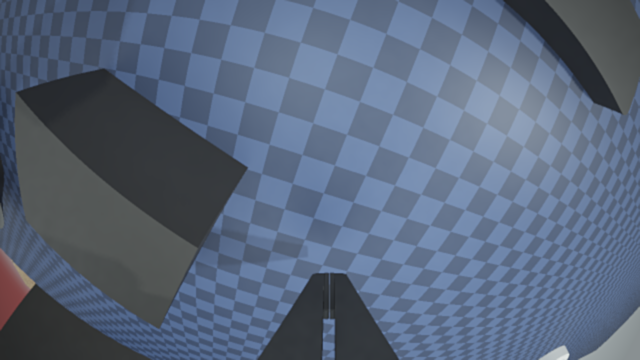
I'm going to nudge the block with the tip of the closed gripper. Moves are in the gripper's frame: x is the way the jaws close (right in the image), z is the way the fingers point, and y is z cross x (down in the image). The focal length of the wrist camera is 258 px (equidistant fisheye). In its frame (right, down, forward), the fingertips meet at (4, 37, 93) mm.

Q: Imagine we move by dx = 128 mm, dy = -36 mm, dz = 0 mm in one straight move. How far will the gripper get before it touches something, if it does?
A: All the way
